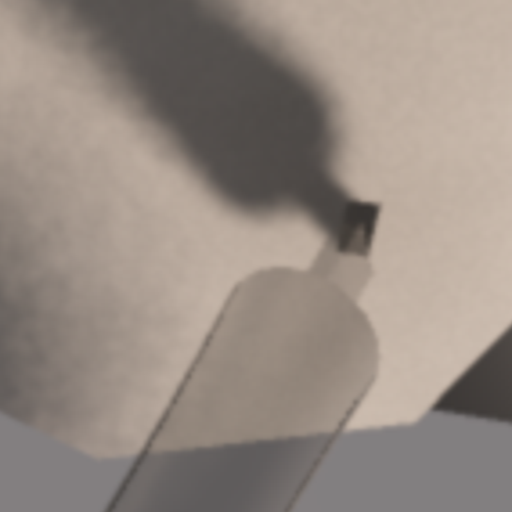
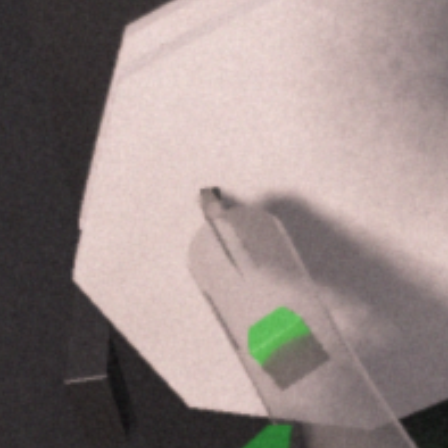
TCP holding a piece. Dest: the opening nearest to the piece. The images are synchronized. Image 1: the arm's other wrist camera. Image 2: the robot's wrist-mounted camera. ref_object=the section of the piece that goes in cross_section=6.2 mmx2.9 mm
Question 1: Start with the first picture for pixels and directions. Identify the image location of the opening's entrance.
[358, 228]
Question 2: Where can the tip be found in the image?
[354, 248]
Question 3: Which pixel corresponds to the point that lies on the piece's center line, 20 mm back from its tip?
[283, 368]
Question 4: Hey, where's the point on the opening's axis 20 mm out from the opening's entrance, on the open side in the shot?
[338, 353]
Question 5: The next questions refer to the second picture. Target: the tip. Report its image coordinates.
[211, 204]
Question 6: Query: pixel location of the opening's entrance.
[212, 203]
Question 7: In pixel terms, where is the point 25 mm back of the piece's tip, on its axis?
[257, 287]
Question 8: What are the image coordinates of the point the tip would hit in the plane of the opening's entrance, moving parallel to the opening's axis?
[210, 198]
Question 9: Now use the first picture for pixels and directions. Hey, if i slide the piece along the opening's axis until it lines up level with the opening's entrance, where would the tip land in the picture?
[356, 238]
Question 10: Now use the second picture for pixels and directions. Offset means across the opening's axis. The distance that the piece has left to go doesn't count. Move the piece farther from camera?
Yes
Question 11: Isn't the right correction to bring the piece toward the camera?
No
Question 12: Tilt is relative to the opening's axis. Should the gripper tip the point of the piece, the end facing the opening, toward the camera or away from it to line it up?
Toward the camera
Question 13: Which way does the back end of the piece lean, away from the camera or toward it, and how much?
Toward the camera, 3 degrees.
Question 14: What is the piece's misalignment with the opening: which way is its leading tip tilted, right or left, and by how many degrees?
Left, 14 degrees
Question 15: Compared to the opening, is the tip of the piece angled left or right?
Left.
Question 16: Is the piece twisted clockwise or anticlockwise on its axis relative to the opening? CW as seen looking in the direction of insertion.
anticlockwise
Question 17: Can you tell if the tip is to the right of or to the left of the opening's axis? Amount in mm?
0.1 mm left
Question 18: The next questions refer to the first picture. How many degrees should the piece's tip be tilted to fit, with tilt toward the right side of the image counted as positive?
-14°
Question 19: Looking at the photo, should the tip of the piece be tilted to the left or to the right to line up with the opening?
To the left.
